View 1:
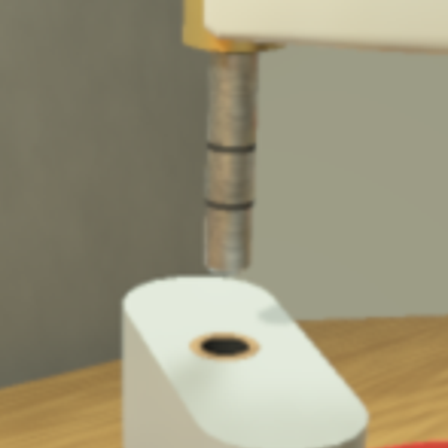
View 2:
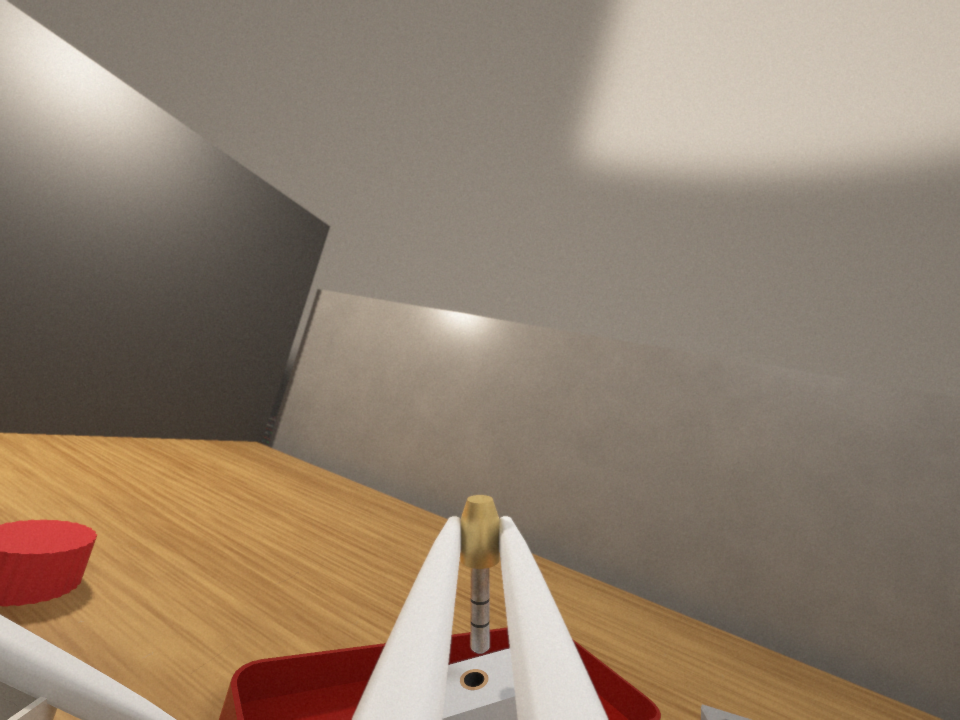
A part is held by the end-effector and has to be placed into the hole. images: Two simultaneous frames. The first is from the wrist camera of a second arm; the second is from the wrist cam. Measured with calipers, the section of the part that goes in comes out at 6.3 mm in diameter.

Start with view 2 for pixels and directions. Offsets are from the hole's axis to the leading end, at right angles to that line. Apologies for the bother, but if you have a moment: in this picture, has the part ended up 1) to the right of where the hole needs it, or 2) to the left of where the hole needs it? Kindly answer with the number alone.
1
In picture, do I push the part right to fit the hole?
No
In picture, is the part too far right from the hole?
Yes
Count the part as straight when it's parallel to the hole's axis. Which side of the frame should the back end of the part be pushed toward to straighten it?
Left
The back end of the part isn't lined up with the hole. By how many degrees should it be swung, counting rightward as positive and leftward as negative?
-4°
